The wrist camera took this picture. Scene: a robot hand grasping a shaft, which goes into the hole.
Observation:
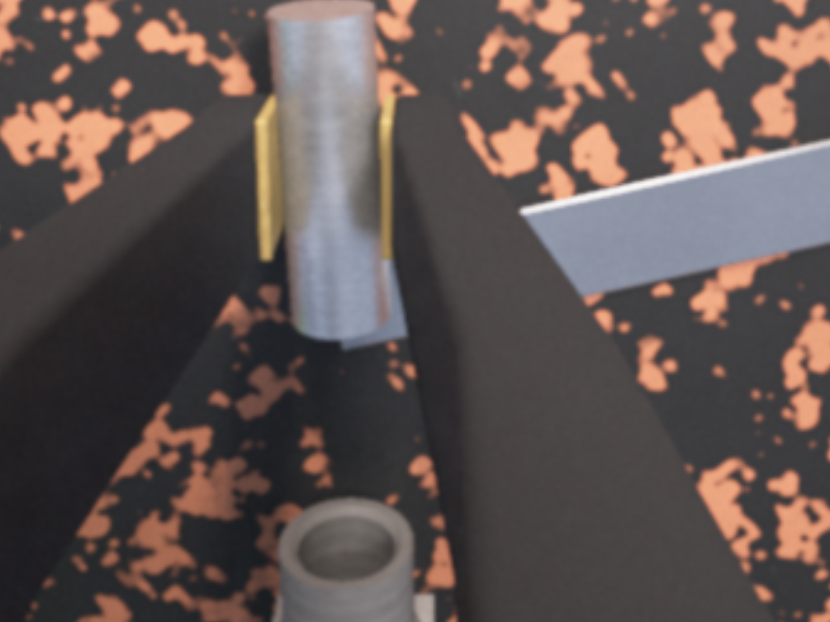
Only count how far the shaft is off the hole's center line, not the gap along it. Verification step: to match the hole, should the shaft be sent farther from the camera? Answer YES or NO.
YES
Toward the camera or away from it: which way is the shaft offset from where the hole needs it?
Toward
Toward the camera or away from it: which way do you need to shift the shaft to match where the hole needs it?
Away
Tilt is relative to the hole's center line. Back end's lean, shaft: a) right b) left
b
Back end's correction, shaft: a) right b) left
a
